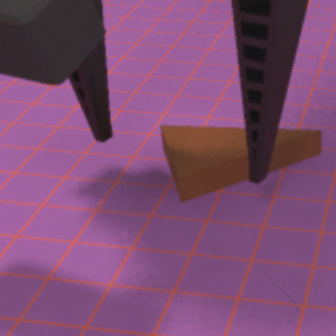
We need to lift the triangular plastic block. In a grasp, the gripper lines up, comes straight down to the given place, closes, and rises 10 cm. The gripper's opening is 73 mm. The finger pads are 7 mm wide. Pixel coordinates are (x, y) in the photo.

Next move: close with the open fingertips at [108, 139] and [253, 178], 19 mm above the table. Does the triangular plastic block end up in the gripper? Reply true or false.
false
